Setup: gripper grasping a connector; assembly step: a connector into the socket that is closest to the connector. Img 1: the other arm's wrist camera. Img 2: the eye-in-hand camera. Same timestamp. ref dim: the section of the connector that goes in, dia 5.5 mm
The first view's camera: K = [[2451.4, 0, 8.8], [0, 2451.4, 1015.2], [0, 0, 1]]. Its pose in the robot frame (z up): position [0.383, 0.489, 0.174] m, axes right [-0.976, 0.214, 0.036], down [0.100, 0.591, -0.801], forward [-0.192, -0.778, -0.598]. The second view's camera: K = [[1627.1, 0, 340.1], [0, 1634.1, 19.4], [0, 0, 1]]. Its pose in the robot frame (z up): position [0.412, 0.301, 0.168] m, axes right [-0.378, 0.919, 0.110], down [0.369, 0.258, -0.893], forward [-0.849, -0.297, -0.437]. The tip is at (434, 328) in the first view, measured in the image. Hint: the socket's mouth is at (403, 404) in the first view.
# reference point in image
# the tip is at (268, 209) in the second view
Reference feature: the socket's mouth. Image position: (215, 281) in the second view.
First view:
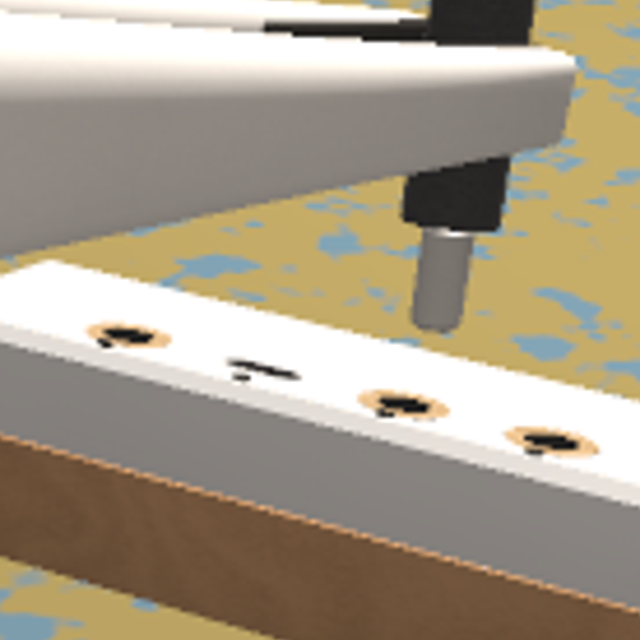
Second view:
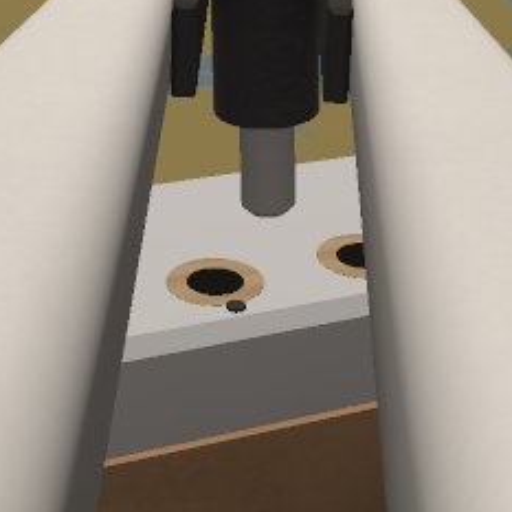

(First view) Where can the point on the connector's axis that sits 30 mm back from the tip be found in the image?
(478, 29)

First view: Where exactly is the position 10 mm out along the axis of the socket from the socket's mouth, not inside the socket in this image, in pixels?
(420, 314)

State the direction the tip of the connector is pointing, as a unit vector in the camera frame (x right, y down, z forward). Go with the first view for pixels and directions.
[-0.07, 0.88, 0.46]

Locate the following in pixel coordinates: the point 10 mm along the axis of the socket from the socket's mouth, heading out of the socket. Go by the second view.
(218, 195)

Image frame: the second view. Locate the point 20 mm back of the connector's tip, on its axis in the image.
(265, 22)

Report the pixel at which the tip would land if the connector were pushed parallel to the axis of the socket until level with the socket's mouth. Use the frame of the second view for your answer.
(264, 298)

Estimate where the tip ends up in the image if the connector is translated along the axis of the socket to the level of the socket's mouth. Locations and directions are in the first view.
(416, 421)

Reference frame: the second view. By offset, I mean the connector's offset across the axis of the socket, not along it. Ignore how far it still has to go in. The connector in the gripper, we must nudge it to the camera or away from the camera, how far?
Away from the camera, 3 mm.

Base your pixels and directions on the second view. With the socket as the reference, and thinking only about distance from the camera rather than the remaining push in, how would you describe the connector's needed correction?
Further from the camera

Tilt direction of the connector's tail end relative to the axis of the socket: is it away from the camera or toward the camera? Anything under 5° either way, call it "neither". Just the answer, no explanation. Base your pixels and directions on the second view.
neither

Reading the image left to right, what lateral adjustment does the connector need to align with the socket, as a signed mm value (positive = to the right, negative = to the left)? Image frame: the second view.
-5 mm

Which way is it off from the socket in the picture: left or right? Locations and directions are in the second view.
Right

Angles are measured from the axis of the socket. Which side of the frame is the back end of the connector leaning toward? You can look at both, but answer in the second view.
Left
